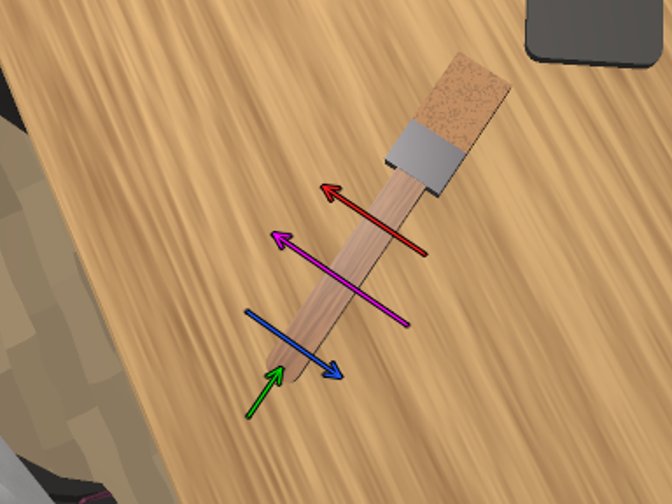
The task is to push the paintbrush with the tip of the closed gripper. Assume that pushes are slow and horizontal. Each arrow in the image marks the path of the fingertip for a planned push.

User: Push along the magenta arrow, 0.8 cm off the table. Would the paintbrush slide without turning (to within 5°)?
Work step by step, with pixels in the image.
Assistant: The push goes from [407, 325] to [274, 234].
In the image, it goes mostly left.
The center of mass is at [399, 196].
The push's line passes below the center of mass.
Pushing left, below the center of mass, turns it clockwise.
Answer: No.
